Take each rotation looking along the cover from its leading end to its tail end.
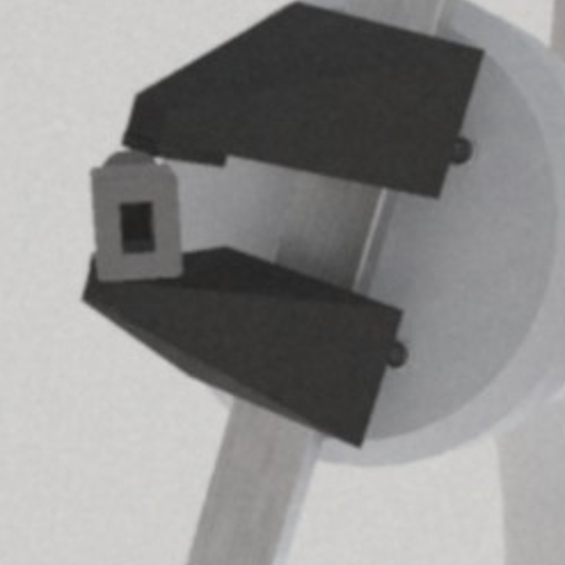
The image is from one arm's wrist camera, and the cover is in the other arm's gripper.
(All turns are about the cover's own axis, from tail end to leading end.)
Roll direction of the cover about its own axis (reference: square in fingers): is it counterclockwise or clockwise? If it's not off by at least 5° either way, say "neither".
counterclockwise
